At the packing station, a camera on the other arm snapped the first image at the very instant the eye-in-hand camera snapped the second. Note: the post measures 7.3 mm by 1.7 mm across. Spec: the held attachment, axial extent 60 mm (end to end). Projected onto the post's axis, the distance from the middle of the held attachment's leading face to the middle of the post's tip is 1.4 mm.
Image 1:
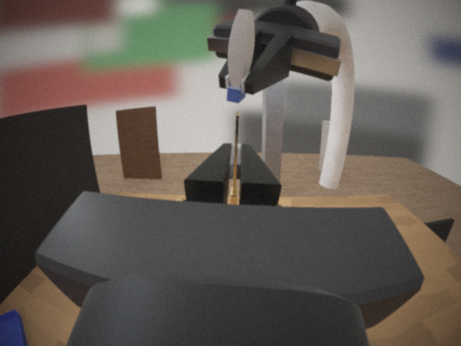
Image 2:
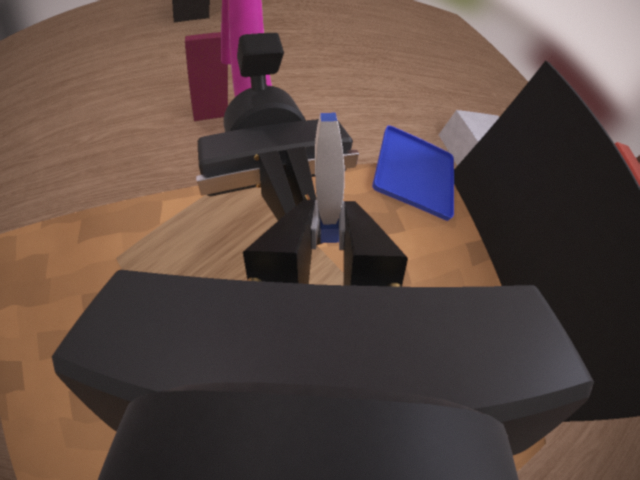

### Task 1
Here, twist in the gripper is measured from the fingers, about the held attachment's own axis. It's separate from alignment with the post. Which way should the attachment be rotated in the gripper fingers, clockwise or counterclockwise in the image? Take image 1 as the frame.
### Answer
Clockwise

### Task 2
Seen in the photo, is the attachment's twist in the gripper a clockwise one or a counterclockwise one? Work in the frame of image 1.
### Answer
It's a counterclockwise twist.

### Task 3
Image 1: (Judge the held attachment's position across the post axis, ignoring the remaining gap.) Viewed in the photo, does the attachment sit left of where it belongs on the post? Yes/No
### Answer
Yes

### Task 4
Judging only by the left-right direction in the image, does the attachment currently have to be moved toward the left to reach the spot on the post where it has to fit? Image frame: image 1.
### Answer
No

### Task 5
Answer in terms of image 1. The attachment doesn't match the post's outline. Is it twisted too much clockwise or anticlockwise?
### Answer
clockwise

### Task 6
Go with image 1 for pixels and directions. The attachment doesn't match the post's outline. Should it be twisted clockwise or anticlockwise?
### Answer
anticlockwise

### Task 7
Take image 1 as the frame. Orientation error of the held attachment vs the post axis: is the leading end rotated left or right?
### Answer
left

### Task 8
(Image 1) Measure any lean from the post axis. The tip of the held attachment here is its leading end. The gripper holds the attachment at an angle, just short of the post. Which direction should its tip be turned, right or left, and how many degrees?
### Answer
Right, 4 degrees

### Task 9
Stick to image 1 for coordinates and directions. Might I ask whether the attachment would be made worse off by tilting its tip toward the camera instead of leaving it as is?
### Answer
No

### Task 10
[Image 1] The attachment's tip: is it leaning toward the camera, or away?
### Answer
away

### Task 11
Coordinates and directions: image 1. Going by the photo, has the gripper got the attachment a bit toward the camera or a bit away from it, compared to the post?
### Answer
A bit away from the camera, 26.9 mm.
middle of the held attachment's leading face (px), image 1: [236, 99]
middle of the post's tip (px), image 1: [237, 113]
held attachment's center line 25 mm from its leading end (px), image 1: [239, 63]
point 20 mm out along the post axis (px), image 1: [238, 78]
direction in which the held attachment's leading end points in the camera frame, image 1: [-0.09, 0.76, 0.64]
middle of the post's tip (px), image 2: [308, 198]
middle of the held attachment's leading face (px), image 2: [329, 232]
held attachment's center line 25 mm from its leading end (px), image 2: [329, 192]
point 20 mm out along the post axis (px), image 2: [310, 169]
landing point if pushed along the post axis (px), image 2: [328, 234]
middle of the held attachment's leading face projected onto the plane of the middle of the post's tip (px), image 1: [236, 101]

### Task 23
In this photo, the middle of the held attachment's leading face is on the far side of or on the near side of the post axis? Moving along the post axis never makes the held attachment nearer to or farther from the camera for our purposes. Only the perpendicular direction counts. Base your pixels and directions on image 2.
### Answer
near side

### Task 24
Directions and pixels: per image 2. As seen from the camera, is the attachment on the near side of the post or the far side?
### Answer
near

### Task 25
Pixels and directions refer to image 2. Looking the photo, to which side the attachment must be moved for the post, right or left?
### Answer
Left

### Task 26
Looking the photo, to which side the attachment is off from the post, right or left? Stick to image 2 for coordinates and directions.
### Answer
Right
